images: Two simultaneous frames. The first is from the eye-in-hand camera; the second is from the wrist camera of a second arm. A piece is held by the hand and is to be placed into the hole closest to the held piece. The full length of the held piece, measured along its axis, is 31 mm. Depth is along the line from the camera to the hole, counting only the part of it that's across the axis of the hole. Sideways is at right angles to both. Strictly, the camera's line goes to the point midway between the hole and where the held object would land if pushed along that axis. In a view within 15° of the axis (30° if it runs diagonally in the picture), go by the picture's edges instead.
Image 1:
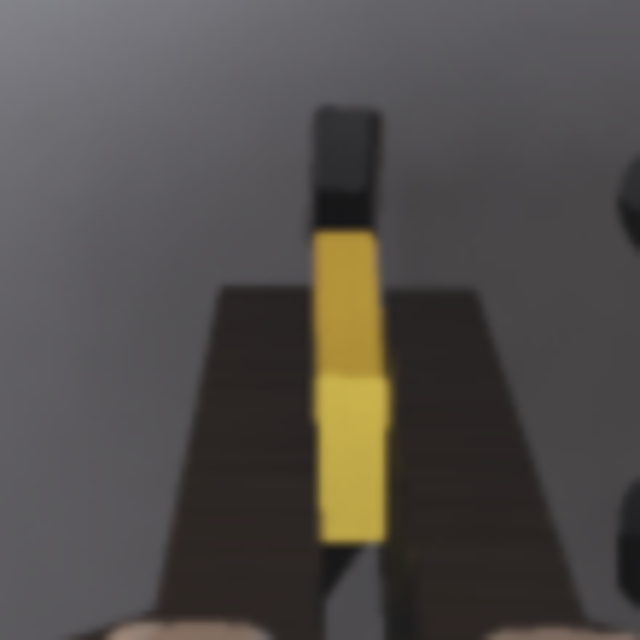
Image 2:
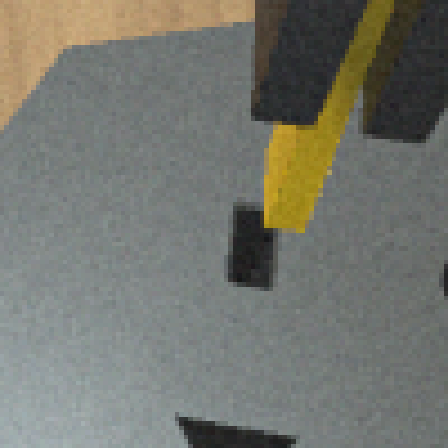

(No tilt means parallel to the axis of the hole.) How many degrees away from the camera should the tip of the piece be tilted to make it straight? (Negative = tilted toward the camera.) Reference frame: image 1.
-2°
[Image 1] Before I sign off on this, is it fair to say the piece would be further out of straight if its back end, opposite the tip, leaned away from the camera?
No
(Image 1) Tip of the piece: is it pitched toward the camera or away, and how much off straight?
Away, 2°
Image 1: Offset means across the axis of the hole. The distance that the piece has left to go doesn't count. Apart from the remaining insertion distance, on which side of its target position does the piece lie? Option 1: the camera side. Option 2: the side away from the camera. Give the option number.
2
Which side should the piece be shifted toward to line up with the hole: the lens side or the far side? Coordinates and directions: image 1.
the lens side
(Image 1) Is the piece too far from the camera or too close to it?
Too far from the camera, by 4 mm.
